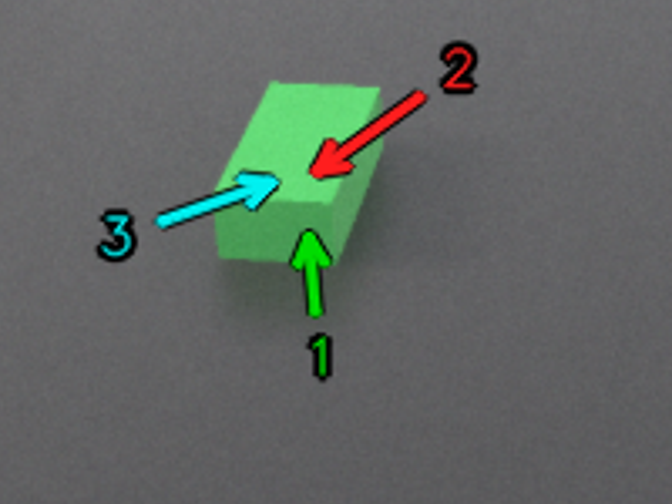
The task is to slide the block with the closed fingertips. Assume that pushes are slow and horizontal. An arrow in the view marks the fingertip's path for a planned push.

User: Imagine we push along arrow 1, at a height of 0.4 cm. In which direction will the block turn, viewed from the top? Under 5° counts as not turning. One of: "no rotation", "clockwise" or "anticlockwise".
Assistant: no rotation
